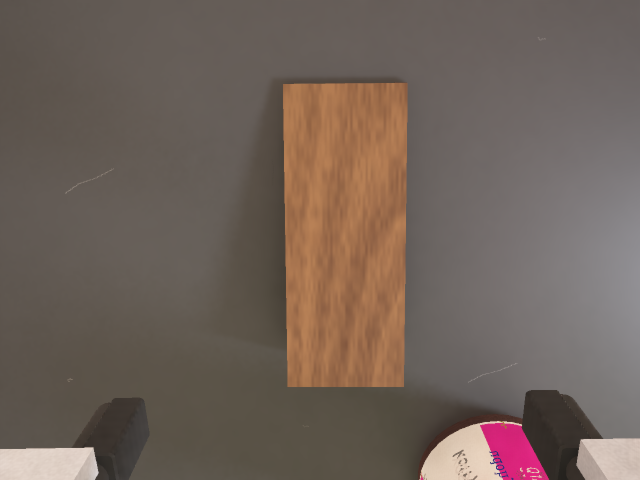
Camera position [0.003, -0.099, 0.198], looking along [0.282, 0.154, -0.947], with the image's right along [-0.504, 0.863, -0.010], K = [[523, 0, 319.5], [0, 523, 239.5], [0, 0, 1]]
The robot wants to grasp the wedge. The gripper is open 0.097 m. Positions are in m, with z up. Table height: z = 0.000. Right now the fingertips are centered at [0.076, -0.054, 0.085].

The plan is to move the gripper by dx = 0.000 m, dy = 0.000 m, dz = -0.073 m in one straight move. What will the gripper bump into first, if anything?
Nothing

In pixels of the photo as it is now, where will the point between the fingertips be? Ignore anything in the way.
[331, 295]

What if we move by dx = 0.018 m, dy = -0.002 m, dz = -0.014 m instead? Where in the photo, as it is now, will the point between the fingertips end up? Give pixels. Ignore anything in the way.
[296, 424]

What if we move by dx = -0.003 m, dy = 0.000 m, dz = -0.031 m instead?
[336, 345]

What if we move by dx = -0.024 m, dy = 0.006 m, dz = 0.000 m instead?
[404, 353]

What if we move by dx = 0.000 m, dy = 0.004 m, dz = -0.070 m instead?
[339, 302]

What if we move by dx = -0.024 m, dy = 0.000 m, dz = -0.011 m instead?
[380, 320]

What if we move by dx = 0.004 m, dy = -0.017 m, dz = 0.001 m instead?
[267, 399]

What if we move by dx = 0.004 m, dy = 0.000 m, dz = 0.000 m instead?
[326, 424]
